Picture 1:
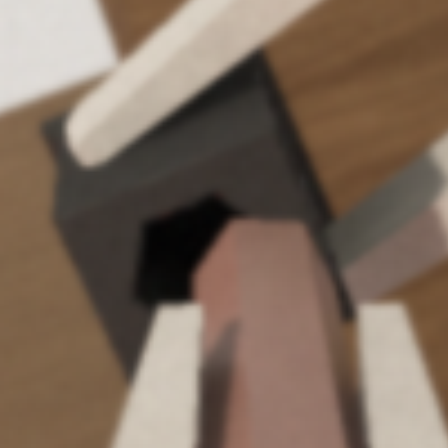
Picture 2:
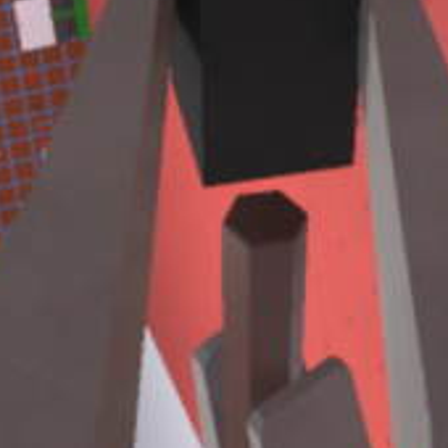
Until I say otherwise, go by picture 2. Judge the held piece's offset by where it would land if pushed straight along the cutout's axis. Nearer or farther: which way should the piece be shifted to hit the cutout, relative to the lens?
Farther
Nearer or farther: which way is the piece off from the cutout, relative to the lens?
Nearer
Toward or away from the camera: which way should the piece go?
Away from the camera
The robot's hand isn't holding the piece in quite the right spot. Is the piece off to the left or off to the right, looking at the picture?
It's off to the right.
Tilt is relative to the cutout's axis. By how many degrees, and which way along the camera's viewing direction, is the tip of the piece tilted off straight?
2° toward the camera
